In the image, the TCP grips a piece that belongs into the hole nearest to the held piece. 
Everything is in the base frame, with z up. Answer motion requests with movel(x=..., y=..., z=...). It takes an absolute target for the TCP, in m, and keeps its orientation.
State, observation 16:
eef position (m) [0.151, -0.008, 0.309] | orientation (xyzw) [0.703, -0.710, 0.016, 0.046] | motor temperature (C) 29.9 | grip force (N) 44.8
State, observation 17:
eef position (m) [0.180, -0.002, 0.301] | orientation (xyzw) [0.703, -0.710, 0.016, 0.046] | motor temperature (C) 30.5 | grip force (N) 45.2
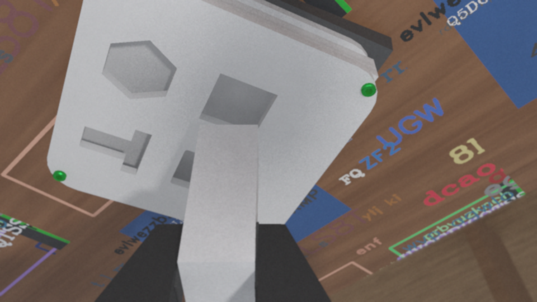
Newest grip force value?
45.2 N
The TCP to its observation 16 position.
movel(x=0.151, y=-0.008, z=0.309)
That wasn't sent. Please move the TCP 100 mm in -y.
movel(x=0.180, y=-0.102, z=0.301)
